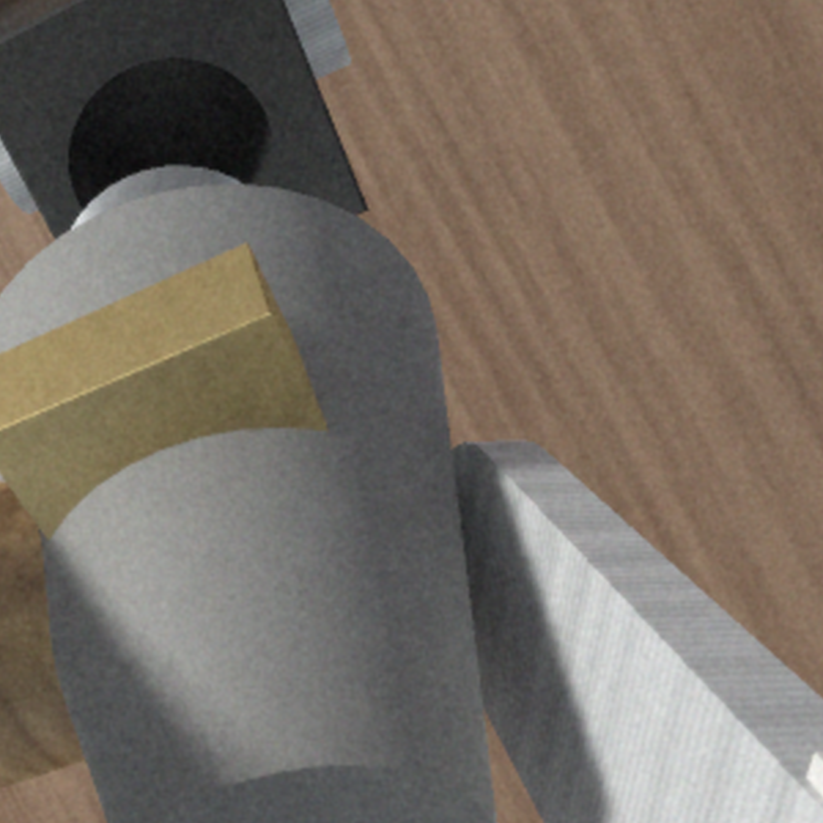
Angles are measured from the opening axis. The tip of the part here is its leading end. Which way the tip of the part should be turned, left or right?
It should be turned to the right.

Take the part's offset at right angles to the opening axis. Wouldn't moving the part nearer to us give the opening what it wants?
Yes

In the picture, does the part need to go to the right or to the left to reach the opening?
It needs to go to the right.

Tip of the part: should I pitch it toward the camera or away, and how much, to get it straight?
Away, 8°

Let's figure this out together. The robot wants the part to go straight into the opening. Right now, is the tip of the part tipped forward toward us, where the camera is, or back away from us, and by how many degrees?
Forward toward us, 8 degrees.

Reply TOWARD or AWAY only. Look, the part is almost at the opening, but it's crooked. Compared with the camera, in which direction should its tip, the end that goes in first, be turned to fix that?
AWAY
